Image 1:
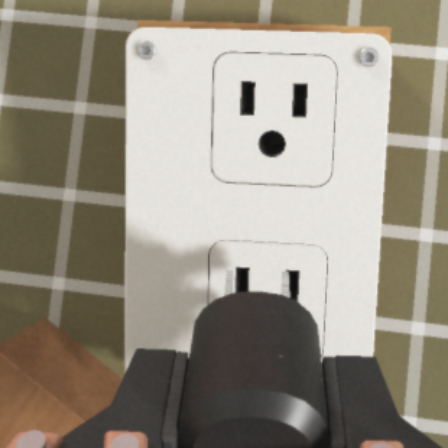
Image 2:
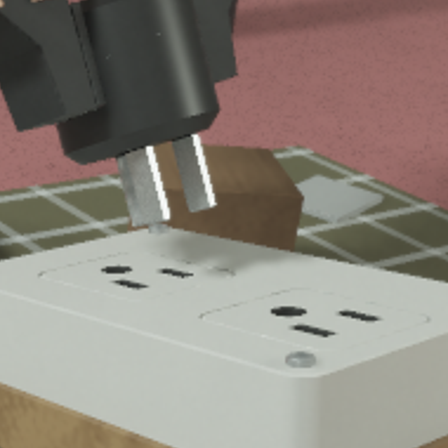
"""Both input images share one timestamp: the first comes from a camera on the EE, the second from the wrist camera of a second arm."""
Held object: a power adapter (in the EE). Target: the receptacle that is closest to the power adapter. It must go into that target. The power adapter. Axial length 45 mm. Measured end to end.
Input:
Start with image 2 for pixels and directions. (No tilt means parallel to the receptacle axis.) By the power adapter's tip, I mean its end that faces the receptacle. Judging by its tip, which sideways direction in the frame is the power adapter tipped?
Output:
Right

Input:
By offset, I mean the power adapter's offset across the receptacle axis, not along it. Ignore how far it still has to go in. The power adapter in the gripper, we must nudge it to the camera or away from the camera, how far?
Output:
Away from the camera, 3.5 mm.

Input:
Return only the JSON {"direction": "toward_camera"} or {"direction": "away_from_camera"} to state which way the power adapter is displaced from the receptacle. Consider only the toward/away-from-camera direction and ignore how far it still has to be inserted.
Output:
{"direction": "toward_camera"}

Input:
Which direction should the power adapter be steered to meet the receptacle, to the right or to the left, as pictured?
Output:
It should be steered to the left.

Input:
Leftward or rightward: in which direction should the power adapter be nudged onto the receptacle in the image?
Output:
Leftward

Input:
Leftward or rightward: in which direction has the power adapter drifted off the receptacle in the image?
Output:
Rightward

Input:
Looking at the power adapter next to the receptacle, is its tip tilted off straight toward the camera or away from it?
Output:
Its tip is tilted off toward the camera.
